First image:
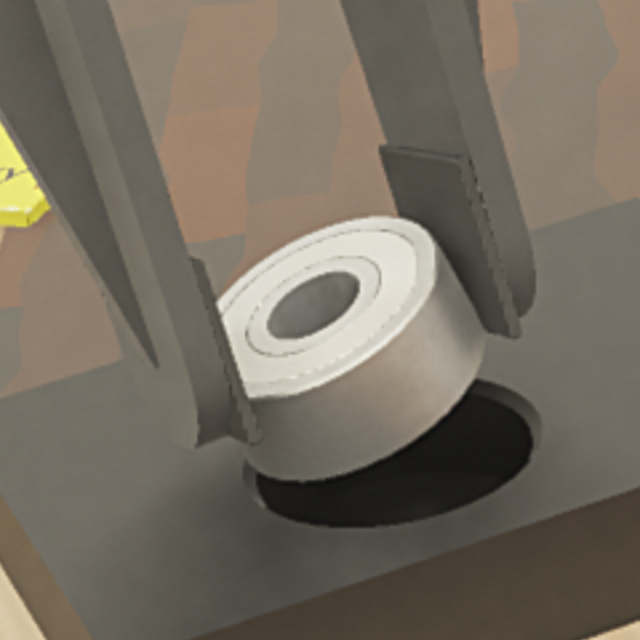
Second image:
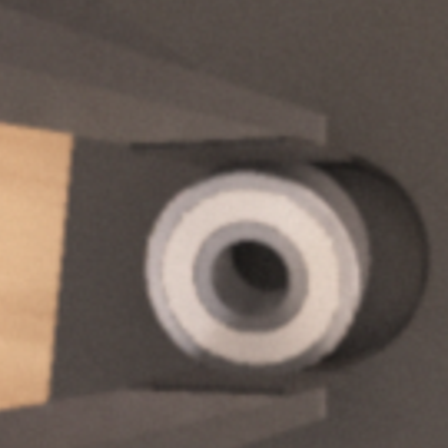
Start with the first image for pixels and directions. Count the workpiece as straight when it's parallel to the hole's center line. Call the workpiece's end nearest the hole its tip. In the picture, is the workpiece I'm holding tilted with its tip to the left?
No
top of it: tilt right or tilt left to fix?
right
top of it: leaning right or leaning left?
left
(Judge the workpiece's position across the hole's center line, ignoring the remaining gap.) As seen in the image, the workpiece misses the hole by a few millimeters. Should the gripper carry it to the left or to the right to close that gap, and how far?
To the right, 1.7 mm
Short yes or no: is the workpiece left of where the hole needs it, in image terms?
Yes
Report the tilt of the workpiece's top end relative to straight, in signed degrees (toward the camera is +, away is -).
+5°
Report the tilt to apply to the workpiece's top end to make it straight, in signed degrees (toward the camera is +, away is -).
-5°
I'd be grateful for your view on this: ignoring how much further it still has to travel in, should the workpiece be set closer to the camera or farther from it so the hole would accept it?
closer
